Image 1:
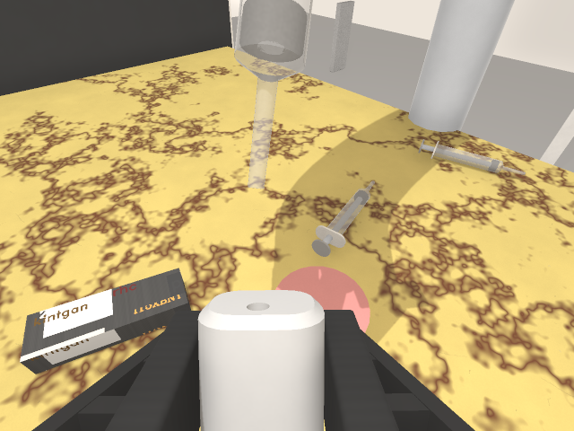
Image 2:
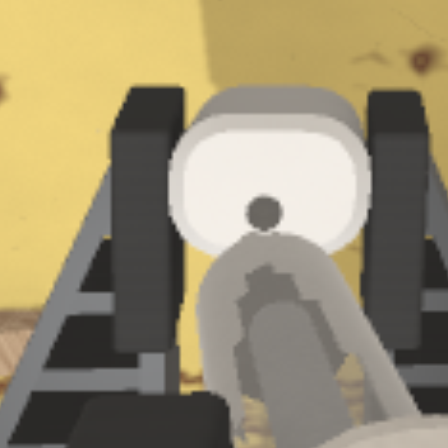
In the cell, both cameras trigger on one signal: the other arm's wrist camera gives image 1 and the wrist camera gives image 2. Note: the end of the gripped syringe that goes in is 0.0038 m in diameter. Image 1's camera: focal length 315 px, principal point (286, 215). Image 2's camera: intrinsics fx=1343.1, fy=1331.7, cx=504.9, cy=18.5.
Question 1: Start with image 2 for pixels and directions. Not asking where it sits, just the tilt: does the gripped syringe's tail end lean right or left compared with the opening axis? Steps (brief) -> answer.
Tip at (252, 245)
50 mm back along its center line: (305, 406)
If it were straight, that would be at (216, 416)
The difference has a component of 88.7 px right
At about 14.7 px/mm, that's 88.7 / 14.7 = 6.0 mm
Its tail end leans asin(6.0 / 50) = 7° that way, so its tip points left
Answer: right
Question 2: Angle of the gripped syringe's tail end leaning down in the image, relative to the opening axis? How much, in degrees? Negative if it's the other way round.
0
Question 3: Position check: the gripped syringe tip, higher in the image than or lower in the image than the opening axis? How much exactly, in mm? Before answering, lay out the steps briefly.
Tip at (252, 245), opening at (264, 213)
Gap along the axis ≈ 22.6 mm
Pushed straight in, it lands at (261, 202)
Its miss has a component of 10.8 px up in the image
Scale that way ≈ 8.02 px/mm
Offset = 10.8 / 8.02 = 1.3 mm
Answer: higher, 1.3 mm
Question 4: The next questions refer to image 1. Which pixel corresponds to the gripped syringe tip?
(255, 188)
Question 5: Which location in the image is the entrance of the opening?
(258, 306)
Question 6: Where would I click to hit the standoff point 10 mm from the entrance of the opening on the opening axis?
(257, 254)
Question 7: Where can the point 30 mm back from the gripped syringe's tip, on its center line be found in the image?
(273, 26)
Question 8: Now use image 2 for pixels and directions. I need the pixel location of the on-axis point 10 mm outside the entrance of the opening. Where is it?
(260, 231)
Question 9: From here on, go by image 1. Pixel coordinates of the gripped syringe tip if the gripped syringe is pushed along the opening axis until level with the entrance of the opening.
(256, 304)
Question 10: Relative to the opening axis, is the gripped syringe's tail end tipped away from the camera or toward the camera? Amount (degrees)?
0°
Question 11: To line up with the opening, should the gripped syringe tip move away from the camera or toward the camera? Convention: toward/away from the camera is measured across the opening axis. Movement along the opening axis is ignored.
toward
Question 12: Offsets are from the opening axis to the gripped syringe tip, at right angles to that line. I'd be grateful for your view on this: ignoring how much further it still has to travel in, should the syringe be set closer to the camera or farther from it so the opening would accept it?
closer
